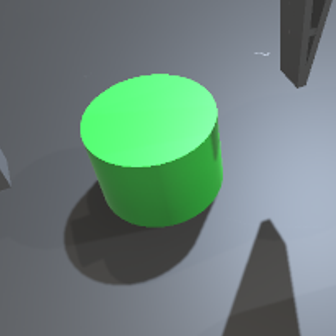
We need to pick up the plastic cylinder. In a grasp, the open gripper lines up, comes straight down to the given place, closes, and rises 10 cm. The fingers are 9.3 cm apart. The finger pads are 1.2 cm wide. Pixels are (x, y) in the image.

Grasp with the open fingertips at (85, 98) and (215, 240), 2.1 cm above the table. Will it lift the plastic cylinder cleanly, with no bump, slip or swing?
Yes.
